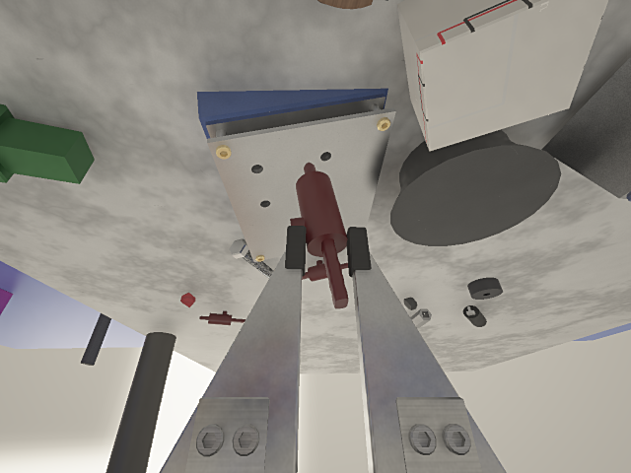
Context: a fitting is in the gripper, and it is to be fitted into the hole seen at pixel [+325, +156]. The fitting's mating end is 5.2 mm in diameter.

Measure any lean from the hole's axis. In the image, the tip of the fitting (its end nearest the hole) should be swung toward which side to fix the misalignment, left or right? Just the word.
left

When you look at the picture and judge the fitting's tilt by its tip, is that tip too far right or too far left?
The tip is too far right.

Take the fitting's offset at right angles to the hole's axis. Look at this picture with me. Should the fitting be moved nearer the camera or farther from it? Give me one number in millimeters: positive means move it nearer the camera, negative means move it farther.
-14.1 mm

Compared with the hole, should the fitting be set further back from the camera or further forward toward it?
Further back

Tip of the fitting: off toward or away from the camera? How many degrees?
Away, 3°

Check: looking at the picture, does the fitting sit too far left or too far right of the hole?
Too far left

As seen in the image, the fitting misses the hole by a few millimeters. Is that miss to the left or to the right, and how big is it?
To the left, 9.2 mm

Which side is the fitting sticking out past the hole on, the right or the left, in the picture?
left
